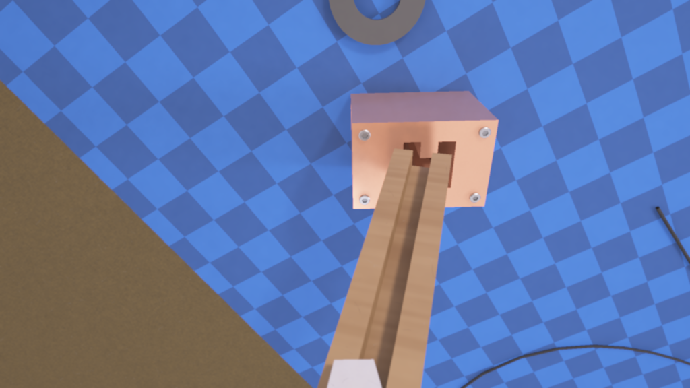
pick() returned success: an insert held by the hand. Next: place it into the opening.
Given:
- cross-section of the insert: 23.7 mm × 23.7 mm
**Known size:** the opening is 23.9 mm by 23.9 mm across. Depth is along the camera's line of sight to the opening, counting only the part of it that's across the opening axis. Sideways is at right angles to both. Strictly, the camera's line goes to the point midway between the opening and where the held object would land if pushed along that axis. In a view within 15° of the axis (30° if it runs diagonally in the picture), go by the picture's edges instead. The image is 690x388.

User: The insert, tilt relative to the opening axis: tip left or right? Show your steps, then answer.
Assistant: Tip at x=420, y=174
50 mm back along its center line: x=401, y=261
If it were straight, that would be at x=445, y=241
The difference has a component of 49.3 px left
At about 3.01 px/mm, that's 49.3 / 3.01 = 16.4 mm
Its tail end leans asin(16.4 / 50) = 19° that way, so its tip points right
So: Right

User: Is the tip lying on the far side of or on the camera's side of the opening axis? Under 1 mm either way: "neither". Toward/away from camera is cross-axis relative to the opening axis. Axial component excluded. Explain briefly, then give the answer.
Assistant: Tip at x=420, y=174, opening at x=427, y=165
Gap along the axis ≈ 15.4 mm
Pushed straight in, it lands at x=415, y=159
Its miss has a component of 10.3 px towards the camera
Scale that way ≈ 1.92 px/mm
Offset = 10.3 / 1.92 = 5.4 mm
So: Camera's side

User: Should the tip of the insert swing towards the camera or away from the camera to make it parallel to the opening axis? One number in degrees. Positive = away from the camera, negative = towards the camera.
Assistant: 5

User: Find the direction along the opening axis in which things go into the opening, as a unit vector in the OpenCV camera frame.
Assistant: [0.00, -0.48, 0.88]
